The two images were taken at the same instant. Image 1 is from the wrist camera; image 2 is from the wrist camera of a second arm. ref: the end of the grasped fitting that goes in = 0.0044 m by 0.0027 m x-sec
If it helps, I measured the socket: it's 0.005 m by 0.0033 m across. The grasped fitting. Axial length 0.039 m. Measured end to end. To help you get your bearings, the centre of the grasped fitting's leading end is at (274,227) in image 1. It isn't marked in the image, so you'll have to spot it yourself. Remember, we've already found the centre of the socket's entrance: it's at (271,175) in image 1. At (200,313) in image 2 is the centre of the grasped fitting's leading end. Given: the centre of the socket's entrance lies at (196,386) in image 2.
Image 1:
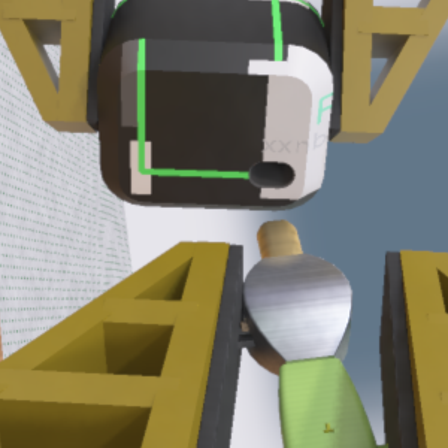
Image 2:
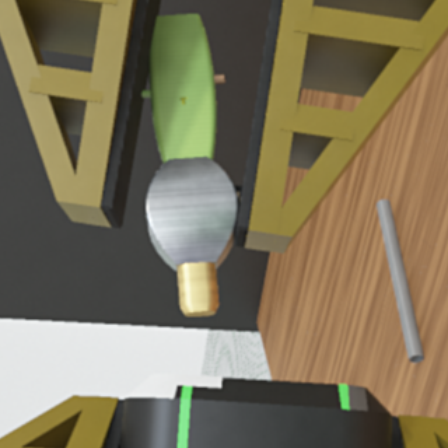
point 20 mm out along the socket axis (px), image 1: (277,293)
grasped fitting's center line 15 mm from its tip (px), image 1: (301,335)
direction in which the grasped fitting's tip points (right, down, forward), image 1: [-0.16, -0.58, 0.80]
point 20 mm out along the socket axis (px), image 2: (208,211)
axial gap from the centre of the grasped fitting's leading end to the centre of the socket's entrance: 8.3 mm
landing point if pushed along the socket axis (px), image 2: (195,387)
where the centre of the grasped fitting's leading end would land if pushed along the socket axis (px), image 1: (272,182)
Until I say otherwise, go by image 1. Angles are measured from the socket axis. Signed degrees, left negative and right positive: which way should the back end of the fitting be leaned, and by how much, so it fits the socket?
-8.0°
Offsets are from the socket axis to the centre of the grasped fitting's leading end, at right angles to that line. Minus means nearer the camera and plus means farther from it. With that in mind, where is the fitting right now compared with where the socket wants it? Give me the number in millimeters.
+1.1 mm
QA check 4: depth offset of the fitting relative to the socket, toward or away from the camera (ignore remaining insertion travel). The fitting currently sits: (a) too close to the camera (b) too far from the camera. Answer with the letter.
b
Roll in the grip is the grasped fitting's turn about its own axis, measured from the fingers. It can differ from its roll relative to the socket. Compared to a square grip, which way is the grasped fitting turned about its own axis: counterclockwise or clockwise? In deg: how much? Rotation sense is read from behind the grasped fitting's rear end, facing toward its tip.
1.1° clockwise
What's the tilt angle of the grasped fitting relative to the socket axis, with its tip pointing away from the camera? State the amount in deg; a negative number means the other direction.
-6.5
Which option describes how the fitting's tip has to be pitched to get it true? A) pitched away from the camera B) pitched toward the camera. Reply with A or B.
A
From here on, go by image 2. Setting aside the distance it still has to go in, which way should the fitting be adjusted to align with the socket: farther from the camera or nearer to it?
Nearer
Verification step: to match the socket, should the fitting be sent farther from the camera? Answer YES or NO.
NO
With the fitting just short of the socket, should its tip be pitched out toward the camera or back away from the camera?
Back away from the camera
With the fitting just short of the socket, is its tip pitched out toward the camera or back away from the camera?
Out toward the camera
